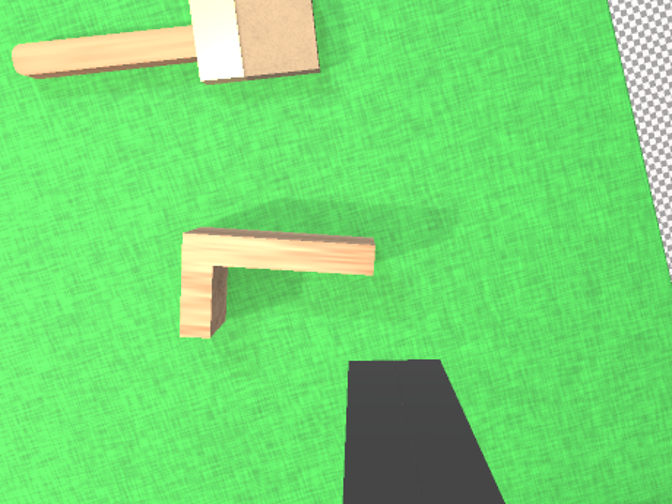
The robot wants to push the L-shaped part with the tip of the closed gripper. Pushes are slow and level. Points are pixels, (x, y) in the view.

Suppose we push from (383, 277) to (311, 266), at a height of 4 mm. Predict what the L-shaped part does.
It slides along with almost no turn.
